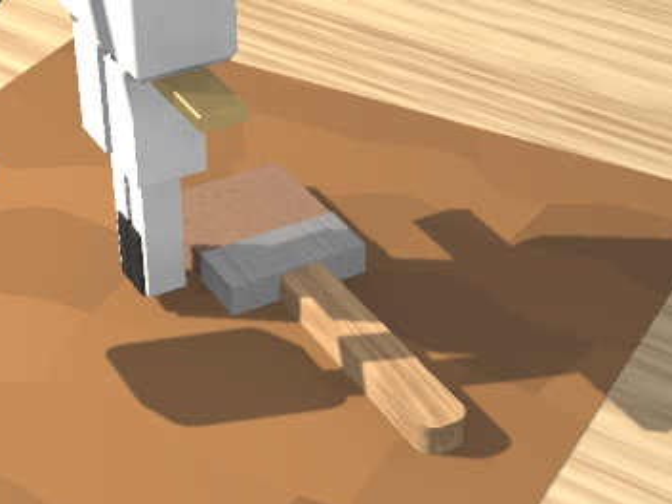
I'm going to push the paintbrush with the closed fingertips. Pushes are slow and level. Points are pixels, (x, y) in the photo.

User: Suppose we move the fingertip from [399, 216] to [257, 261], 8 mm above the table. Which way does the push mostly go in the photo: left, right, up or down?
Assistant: left

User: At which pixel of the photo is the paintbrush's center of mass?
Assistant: [293, 273]

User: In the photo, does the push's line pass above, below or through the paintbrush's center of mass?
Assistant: Above it

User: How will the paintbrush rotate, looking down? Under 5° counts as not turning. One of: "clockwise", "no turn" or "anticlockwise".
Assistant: anticlockwise
